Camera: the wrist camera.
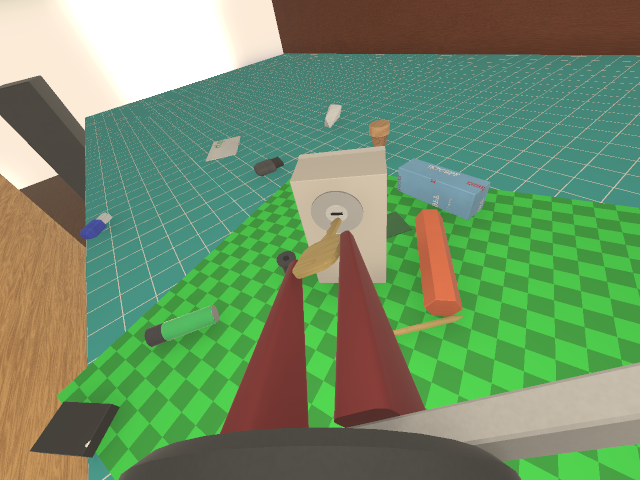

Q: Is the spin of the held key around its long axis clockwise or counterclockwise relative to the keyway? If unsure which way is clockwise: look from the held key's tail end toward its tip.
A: counterclockwise

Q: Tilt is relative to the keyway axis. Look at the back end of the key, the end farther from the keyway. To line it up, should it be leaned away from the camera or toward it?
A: Away

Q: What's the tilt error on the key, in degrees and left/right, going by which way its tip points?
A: 10° right

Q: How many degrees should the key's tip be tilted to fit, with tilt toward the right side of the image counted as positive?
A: -10°
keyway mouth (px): (336, 213)
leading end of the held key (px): (337, 219)
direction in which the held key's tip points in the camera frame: [0.29, -0.53, 0.79]
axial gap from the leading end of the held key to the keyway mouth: 4.5 mm
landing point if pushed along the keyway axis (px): (337, 214)
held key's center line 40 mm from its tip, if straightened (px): (329, 276)
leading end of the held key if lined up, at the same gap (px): (335, 219)
